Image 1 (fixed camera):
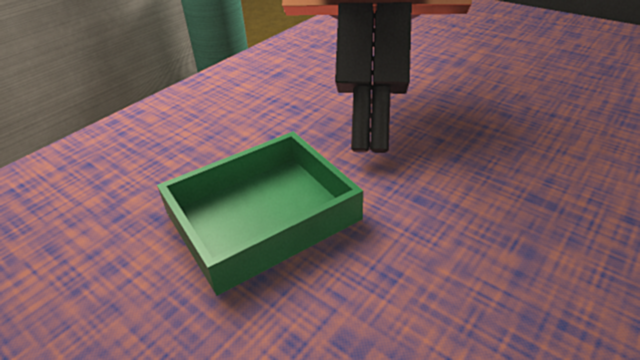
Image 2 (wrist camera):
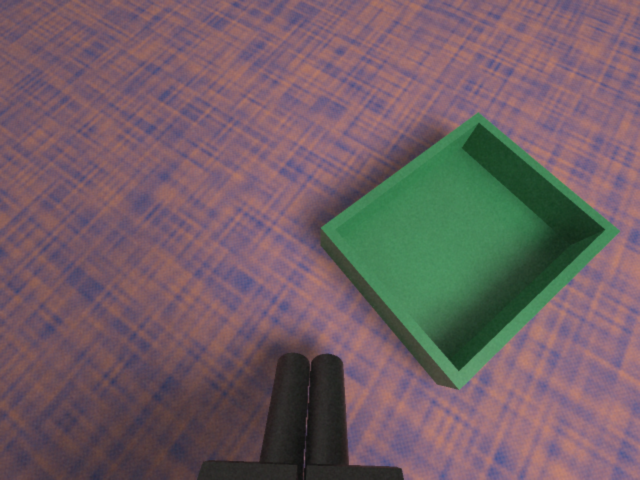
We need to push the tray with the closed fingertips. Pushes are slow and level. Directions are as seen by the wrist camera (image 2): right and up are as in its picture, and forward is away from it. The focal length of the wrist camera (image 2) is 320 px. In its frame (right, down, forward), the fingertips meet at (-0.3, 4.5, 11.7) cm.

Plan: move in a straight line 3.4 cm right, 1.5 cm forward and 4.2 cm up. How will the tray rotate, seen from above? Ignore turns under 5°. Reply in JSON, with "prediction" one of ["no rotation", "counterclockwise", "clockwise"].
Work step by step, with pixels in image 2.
The push goes from (310, 362) to (392, 245).
In image 2, it goes mostly up.
The center of mass is at (455, 241). Projected to the push's height, it's at (460, 238).
The push's line passes left of the center of mass.
Pushing up, left of the center of mass, turns it clockwise.
Answer: {"prediction": "clockwise"}

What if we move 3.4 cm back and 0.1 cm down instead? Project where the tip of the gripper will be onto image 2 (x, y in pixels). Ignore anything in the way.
(306, 414)

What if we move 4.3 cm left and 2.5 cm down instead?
(193, 431)
